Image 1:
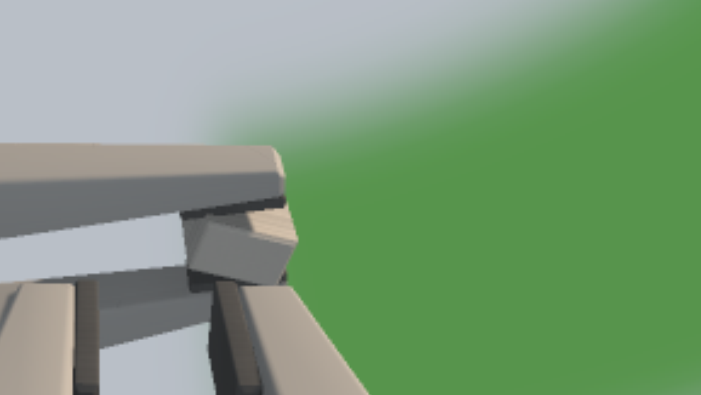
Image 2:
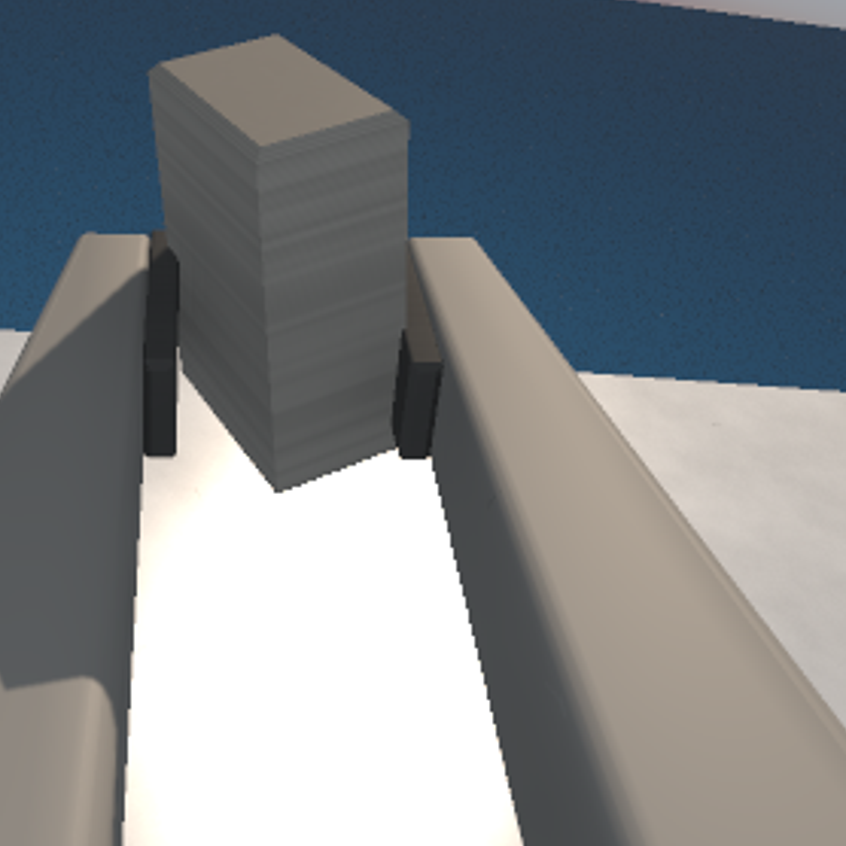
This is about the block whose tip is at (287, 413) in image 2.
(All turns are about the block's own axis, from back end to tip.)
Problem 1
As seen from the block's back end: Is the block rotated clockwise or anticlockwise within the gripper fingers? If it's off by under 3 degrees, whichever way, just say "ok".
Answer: Anticlockwise

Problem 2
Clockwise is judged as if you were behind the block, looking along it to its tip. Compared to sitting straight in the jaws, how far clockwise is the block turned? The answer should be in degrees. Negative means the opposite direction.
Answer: -24
